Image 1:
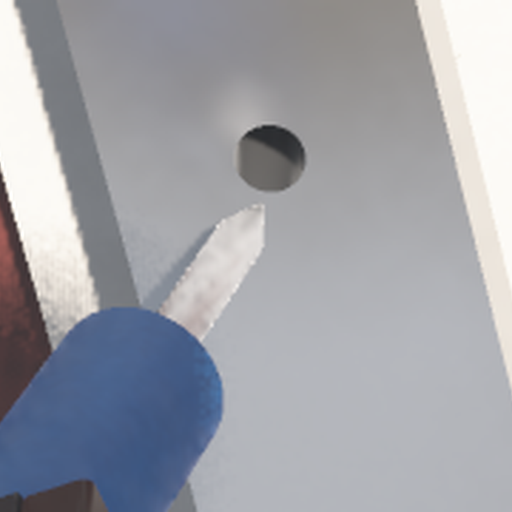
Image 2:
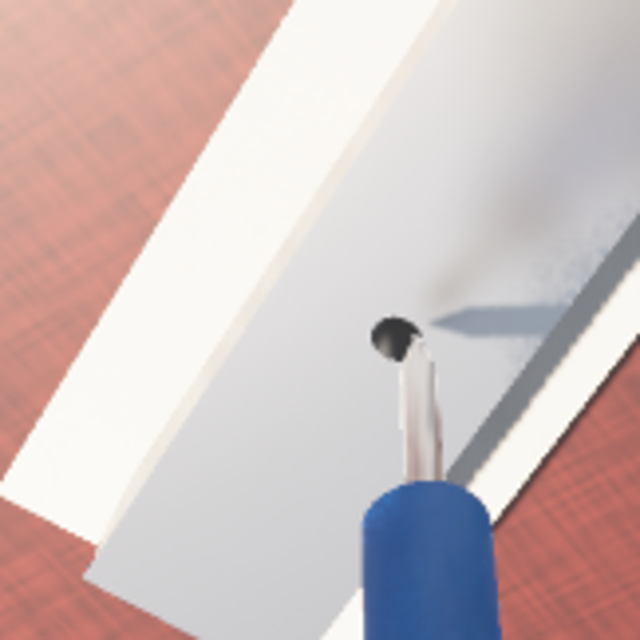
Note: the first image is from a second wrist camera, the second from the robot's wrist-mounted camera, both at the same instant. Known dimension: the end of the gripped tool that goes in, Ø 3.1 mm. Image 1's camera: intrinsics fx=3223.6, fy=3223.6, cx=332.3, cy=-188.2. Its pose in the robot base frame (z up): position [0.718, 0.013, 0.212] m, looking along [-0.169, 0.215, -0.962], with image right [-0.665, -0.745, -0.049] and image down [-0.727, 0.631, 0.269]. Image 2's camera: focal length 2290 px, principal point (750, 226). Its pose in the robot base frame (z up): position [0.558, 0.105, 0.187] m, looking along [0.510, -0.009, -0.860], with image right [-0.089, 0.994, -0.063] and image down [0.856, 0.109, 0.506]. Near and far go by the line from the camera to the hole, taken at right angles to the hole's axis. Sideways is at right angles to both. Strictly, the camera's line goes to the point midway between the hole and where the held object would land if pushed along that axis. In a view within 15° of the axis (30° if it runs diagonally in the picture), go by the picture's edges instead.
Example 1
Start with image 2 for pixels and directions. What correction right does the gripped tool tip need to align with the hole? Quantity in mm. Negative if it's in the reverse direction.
-1.5
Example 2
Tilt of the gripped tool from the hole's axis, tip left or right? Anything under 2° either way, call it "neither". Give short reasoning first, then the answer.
Tip at (416, 336)
30 mm back along its center line: (430, 592)
If it were straight, that would be at (340, 558)
The difference has a component of 96.0 px right
At about 13.43 px/mm, that's 96.0 / 13.43 = 7.1 mm
Its tail end leans asin(7.1 / 30) = 14° that way, so its tip points left
Final answer: Left
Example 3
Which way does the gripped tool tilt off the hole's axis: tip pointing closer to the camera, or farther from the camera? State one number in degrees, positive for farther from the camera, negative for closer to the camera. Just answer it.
-2
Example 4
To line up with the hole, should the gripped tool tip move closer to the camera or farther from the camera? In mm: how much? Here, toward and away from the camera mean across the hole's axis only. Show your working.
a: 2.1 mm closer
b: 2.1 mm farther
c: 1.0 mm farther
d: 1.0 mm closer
Image 2: tip at (416, 336), hole at (396, 339)
Image 1: tip at (261, 206), hole at (269, 158)
Let g be the gap along the axis, d the offset away from image 2's camera, and s the offset to the right in image 2
s ≈ 1.5 mm
In image 2 it looks -0.7 mm out along the axis: 0.58 g + 0.82 d - 0.01 s = -0.7
In image 1 it looks 3.0 mm out along the axis: 0.38 g - 0.74 d + 0.55 s = 3.0
Solving: g = 1.7 mm, d = -2.1 mm
Final answer: b
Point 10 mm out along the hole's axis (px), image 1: (258, 220)
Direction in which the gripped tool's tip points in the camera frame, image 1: [0.28, -0.33, 0.90]
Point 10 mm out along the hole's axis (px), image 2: (373, 405)
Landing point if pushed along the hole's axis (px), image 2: (420, 326)
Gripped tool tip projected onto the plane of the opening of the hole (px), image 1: (263, 195)
